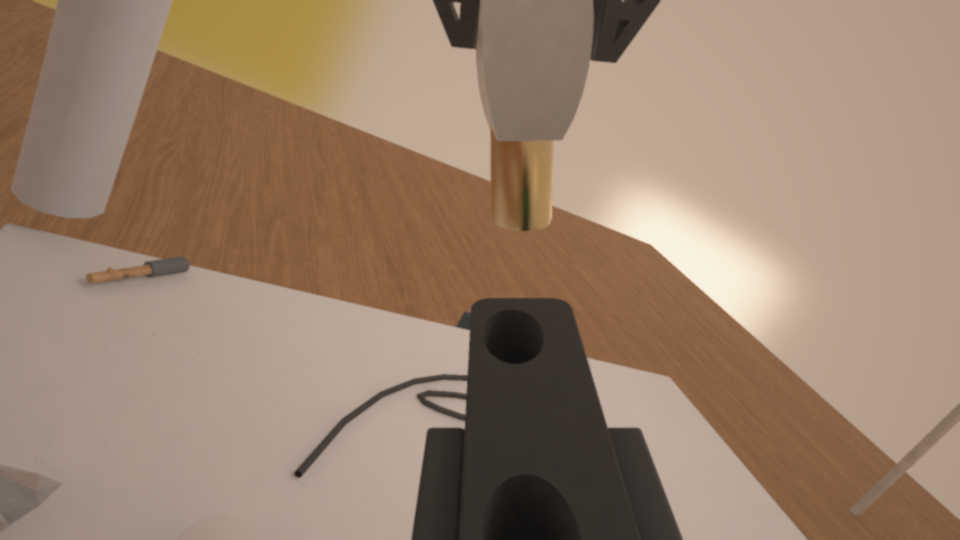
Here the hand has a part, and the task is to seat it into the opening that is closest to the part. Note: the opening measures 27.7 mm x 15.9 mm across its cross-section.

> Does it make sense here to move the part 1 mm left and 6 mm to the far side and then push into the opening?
No. That move goes the wrong way. Swing the part's back end 7 degrees to the near side, pivoting on its tip. Turn it 2 degrees clockwise, as seen from its back end. Move the part 1 mm left and 6 mm to the near side. Then guide it straight in.
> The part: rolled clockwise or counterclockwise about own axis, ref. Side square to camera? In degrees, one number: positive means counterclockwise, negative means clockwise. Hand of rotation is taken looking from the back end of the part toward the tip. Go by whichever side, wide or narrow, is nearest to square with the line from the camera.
6
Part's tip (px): (521, 219)
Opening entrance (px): (513, 334)
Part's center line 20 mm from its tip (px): (521, 137)
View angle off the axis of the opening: 59 degrees
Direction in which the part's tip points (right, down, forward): [0.01, 0.96, 0.29]
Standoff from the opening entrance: 30 mm
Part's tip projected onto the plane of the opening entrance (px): (518, 323)
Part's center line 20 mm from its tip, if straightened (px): (523, 139)
